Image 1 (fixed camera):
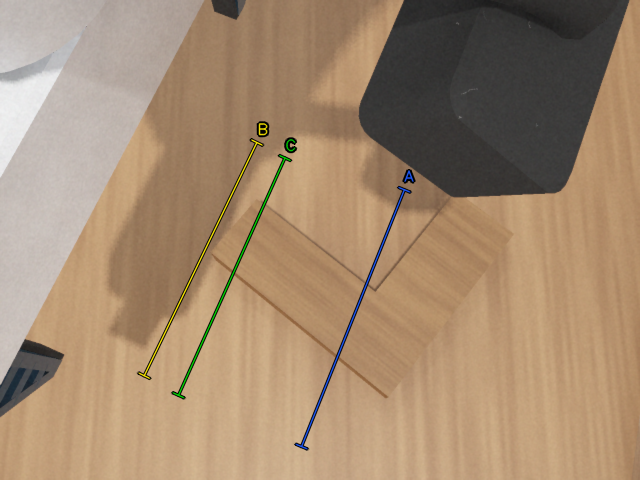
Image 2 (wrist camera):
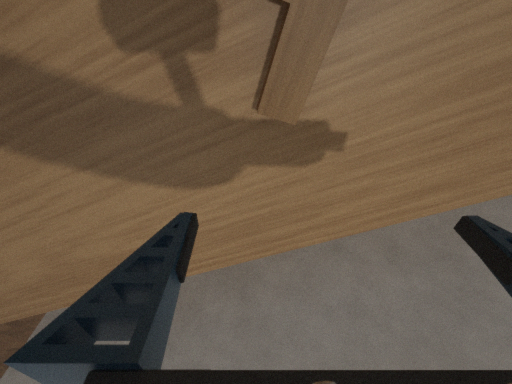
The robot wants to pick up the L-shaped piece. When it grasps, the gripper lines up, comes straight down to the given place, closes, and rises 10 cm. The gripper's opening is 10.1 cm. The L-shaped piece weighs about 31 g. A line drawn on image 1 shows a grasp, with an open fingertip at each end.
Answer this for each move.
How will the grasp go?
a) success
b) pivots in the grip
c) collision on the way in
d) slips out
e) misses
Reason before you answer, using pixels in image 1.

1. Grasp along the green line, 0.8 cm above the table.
Open fingertips: (178, 395) and (284, 158)
Way in: clear.
The fingers overlap it by 0.6 cm from their tips.
Width at the pads: 2.7 cm
Once gripped, the pads press on it about 5° from head-on.
Weight: about 31 g
Center of mass: (366, 286), 4.9 cm horizontally from the middle of where it's gripped
The pads can hold that.
Answer: a
